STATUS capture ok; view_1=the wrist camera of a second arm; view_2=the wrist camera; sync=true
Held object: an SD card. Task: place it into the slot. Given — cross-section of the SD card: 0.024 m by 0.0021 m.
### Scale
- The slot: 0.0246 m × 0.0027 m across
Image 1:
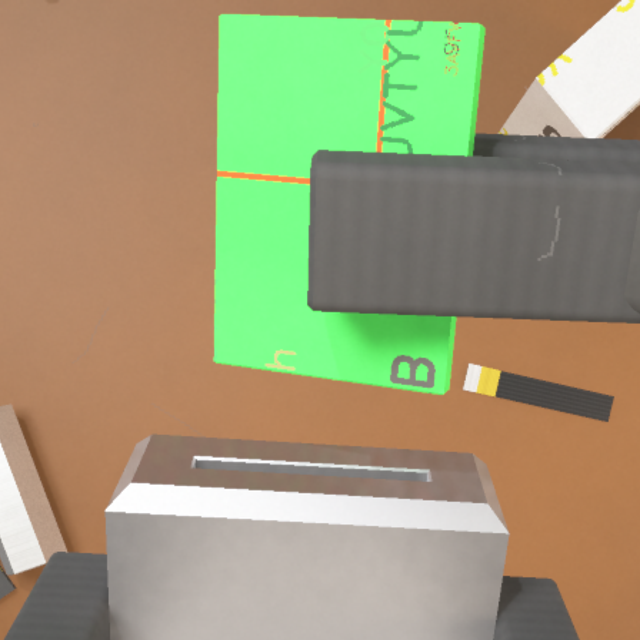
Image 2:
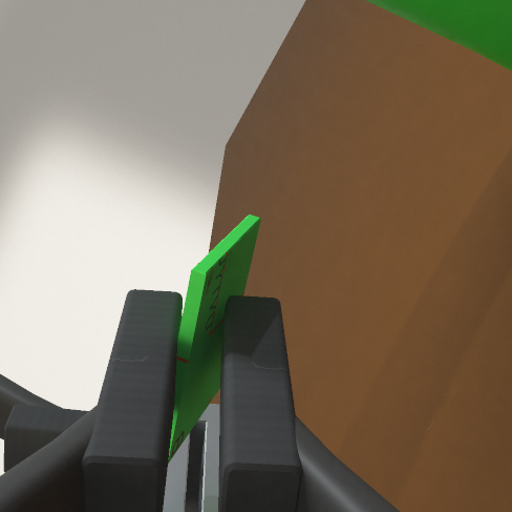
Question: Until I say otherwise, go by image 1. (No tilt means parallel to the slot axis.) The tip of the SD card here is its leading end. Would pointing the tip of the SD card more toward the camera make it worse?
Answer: Yes

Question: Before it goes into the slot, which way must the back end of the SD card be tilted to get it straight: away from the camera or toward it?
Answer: The back end must be tilted 5° toward the camera.

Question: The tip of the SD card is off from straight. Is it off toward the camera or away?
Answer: toward

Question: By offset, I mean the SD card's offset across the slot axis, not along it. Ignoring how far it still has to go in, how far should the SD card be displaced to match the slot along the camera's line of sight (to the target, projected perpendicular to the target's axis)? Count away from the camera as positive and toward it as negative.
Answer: +1.5 mm

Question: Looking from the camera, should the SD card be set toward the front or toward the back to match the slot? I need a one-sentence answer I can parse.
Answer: It should be set toward the back.

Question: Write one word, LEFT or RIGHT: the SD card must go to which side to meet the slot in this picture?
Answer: LEFT
